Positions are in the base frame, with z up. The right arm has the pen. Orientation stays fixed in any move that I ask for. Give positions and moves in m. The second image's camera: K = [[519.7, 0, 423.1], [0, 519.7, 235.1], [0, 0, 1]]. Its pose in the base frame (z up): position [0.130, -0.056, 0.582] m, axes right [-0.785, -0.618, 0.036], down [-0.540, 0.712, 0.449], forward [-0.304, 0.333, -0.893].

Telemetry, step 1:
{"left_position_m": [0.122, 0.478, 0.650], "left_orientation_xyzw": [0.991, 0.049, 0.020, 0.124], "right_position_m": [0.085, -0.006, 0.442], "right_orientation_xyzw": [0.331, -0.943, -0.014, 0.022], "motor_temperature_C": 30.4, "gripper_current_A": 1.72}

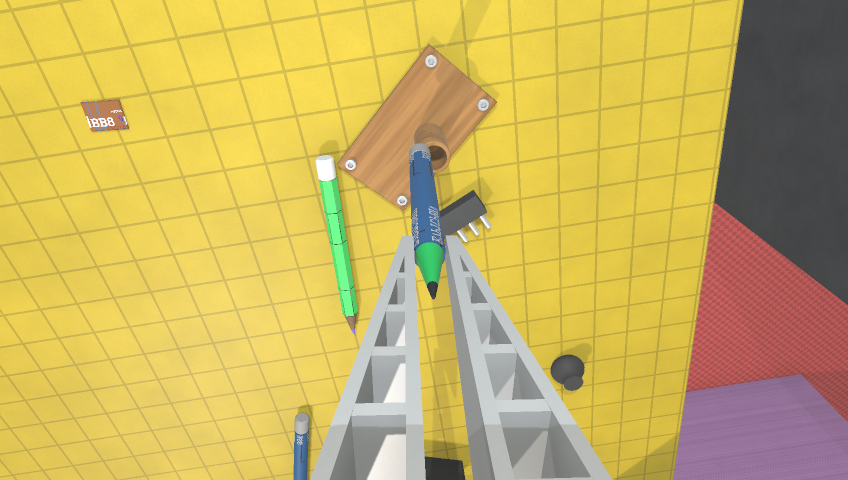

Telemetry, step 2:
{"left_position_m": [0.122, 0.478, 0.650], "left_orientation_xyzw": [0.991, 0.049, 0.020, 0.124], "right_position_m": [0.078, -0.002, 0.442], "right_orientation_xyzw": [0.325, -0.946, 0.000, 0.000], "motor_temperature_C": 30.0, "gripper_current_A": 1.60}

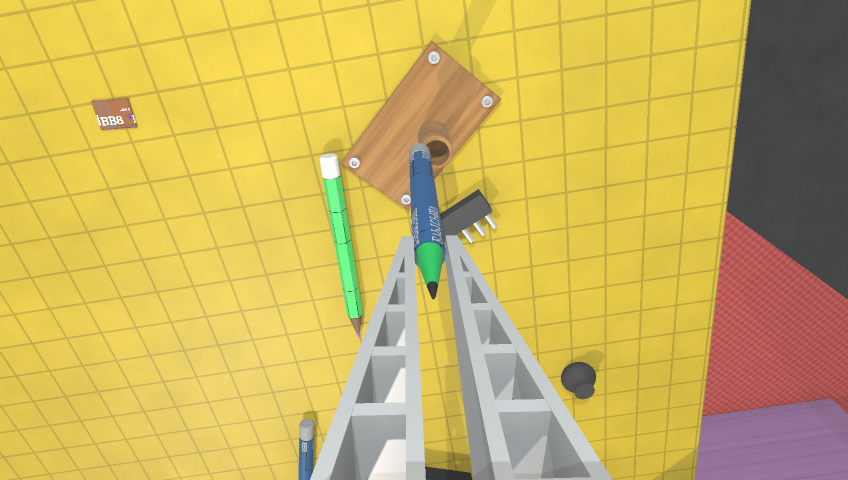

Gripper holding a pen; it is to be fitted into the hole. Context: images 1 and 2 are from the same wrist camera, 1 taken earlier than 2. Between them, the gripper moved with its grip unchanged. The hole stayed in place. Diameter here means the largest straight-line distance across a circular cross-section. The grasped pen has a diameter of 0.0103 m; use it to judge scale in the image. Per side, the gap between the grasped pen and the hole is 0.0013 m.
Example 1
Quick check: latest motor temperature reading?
30.0 C
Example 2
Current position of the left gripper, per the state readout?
[0.122, 0.478, 0.650]
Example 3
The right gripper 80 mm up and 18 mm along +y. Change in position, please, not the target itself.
[0.000, 0.018, 0.080]
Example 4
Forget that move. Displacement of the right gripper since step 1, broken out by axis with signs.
[-0.007, 0.004, 0.000]
